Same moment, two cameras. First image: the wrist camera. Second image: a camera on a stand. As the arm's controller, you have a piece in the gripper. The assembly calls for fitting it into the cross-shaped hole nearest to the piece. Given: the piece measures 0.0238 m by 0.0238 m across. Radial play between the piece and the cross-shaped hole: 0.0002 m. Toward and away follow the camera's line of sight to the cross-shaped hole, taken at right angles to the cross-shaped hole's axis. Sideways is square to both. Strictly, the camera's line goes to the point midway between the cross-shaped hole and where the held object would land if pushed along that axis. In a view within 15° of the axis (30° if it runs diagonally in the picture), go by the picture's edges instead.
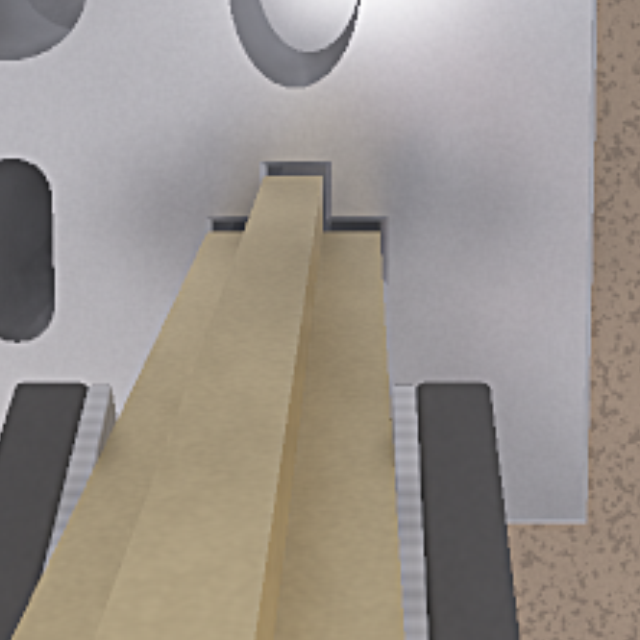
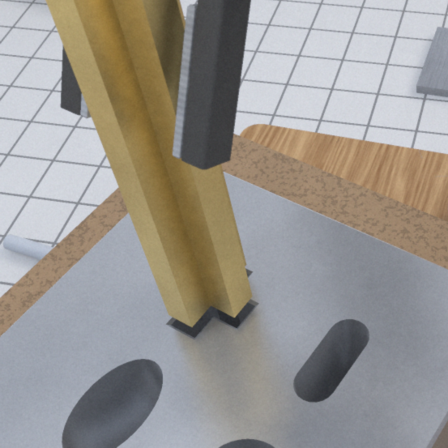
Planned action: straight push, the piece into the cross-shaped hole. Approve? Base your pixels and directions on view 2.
Yes. It's lined up and straight, so slide it straight in.
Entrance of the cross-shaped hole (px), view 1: [296, 251]
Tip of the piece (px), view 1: [293, 259]
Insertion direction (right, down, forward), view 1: [0.00, -0.10, 0.99]
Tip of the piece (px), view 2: [208, 289]
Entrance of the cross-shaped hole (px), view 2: [210, 297]
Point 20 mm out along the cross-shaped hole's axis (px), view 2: [195, 251]
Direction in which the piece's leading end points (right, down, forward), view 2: [0.03, 0.67, 0.74]
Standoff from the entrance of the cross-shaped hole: 4 mm
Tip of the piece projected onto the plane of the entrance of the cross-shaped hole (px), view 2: [211, 297]
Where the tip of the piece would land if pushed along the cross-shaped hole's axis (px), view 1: [295, 252]
